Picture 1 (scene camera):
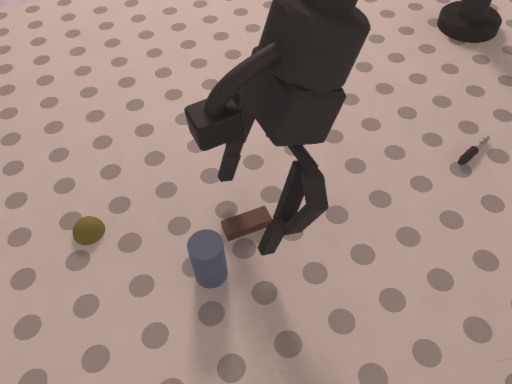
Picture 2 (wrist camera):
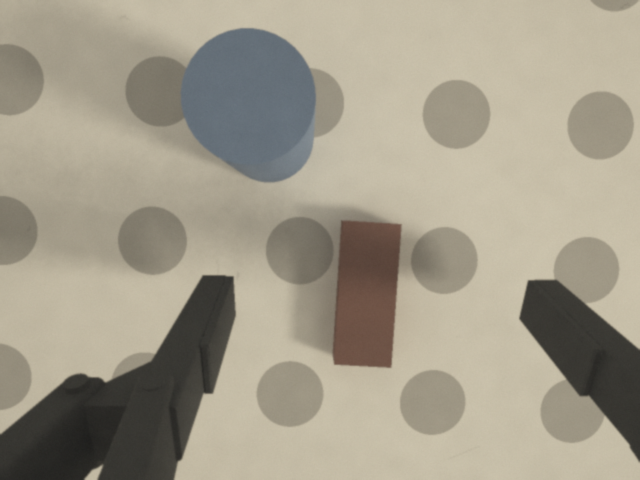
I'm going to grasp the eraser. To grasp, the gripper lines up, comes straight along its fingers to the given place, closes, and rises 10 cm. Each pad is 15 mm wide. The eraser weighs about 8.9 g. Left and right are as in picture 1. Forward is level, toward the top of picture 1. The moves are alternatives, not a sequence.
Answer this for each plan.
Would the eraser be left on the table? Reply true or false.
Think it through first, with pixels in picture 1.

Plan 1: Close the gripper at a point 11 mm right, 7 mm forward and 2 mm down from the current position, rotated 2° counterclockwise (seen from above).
Open fingertips: [235, 178] and [275, 241]
Their height above the table: 20 mm
Way in: clear.
Between the pads: nothing. They close 7 mm short of it.
Answer: true

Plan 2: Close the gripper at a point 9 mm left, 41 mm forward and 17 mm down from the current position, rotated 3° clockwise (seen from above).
Open fingertips: [223, 163] and [252, 223]
Their height above the table: 6 mm
Way in: a finger hits the eraser at [263, 222].
Answer: true

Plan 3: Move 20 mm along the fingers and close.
Open fingertips: [222, 194] and [257, 259]
Their height above the table: 4 mm
Way in: clear.
The fingers overlap it by 10 mm from their tips.
Width at the pads: 20 mm
Once gripped, the pads press on it head-on.
Weight: about 8.9 g
Center of mass: [246, 223]
The pads can hold that.
Answer: false

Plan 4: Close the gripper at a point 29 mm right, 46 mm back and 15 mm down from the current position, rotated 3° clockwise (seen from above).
Open fingertips: [255, 223] and [292, 298]
Their height above the table: 7 mm
Way in: a finger hits the eraser at [262, 216].
Answer: true

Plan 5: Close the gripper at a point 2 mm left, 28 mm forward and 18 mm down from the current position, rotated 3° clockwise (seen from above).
Open fingertips: [228, 172] and [259, 233]
Their height above the table: 5 mm
Way in: clear.
The fingers overlap it by 9 mm from their tips.
Width at the pads: 20 mm
Once gripped, the pads press on it head-on.
Weight: about 8.9 g
Center of mass: [246, 223]
The pads can hold that.
Answer: false

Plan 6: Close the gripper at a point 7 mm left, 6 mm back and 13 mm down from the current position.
Open fingertips: [220, 193] and [256, 259]
Their height above the table: 9 mm
Way in: clear.
The fingers overlap it by 4 mm from their tips.
Width at the pads: 20 mm
Once gripped, the pads press on it head-on.
Weight: about 8.9 g
Center of mass: [246, 223]
The pads can hold that.
Answer: false

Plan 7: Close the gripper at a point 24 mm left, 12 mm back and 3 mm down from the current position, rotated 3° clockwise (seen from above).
Open fingertips: [206, 191] and [235, 260]
Their height above the table: 20 mm
Way in: clear.
Between the pads: nothing. They close 7 mm short of it.
Answer: true
